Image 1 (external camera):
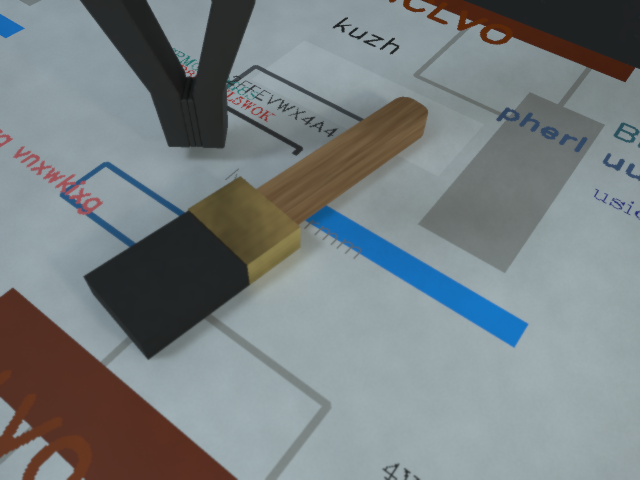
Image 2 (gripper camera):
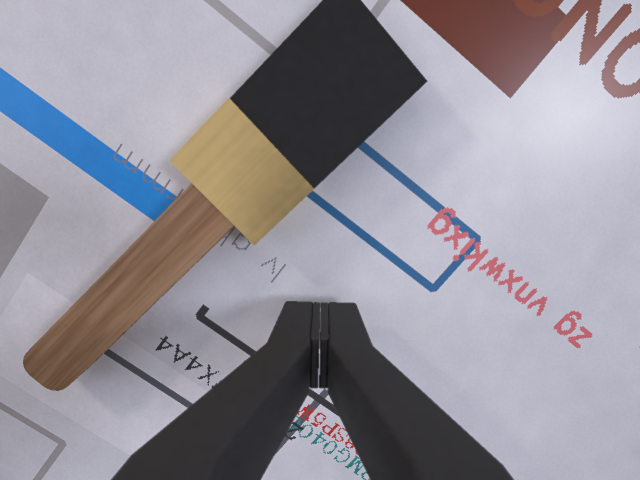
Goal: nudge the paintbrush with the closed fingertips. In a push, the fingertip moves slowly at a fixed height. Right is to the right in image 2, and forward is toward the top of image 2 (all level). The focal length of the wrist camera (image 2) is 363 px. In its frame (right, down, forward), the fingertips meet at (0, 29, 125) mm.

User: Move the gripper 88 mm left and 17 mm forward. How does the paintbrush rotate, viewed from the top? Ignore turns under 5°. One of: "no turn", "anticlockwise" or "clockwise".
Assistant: clockwise

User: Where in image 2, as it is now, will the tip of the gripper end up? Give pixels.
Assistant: (57, 275)

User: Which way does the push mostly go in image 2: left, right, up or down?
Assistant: left

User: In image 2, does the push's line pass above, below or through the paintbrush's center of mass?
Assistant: Below it

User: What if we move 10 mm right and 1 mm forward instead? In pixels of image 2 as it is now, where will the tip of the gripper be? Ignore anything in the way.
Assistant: (349, 319)

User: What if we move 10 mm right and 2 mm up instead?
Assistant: (348, 325)
